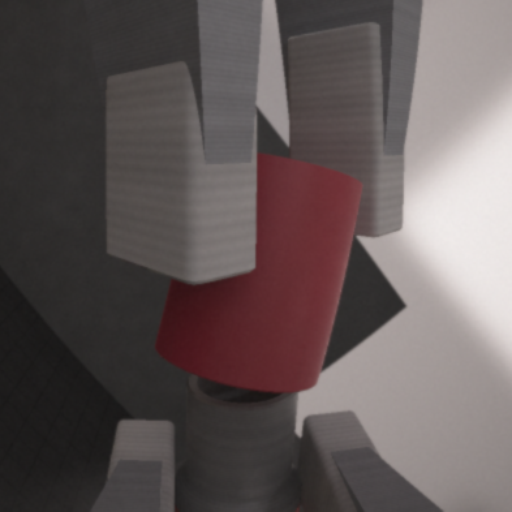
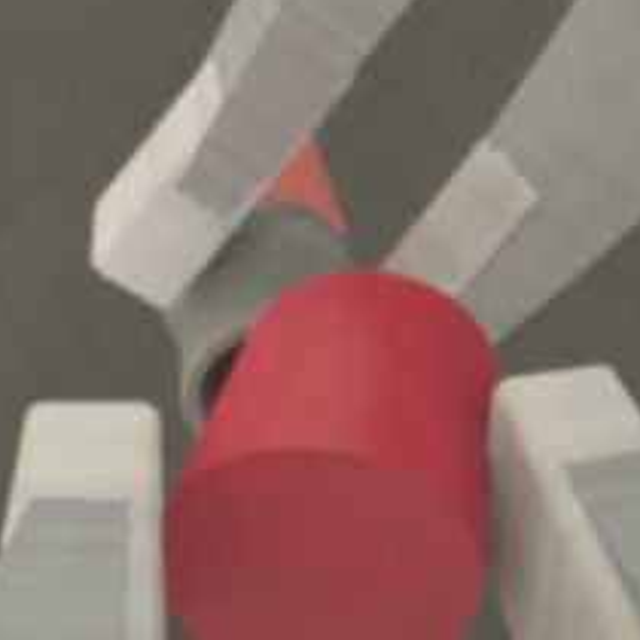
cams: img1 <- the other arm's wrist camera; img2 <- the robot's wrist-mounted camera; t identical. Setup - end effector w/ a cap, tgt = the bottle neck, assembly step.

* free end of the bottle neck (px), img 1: (243,381)
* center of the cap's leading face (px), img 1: (235,364)
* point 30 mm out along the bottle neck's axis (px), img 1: (247,213)
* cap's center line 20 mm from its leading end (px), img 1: (267,236)
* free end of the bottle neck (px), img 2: (275,395)
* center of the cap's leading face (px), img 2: (369,380)
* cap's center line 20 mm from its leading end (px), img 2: (336,500)
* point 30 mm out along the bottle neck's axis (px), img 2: (304,581)
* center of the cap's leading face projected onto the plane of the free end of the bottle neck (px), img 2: (357,338)
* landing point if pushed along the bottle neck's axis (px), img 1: (234,410)
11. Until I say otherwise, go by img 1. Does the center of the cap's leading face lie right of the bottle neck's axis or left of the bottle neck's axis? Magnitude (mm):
1.2 mm left
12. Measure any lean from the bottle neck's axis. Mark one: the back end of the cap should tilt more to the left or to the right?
left
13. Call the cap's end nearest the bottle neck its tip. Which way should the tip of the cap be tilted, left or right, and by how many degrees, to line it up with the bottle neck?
Right, 12 degrees
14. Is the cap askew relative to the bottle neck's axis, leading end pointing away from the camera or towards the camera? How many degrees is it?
11° towards
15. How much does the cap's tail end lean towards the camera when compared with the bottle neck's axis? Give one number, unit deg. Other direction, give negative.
-11
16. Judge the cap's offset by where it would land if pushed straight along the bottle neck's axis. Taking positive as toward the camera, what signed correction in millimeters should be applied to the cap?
-10.5 mm
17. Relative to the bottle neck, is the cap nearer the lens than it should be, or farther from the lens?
Nearer
